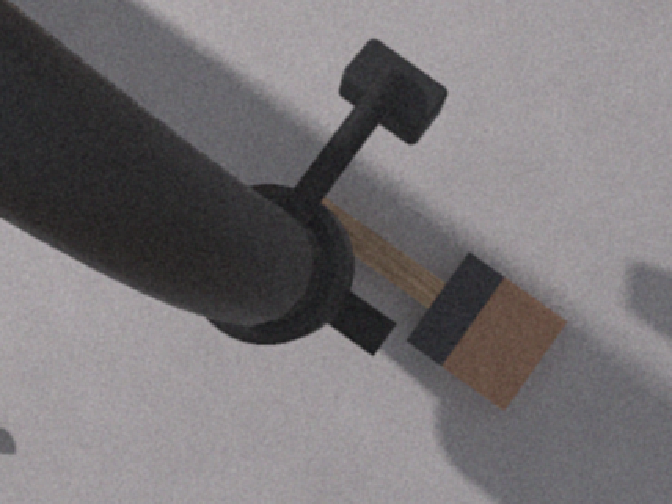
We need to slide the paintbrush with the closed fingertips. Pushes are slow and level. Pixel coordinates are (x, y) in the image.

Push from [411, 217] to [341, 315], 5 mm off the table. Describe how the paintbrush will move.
It slides, and turns counterclockwise by about 40° (seen from above).

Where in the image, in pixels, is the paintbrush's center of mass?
[445, 301]

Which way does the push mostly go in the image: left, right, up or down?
down
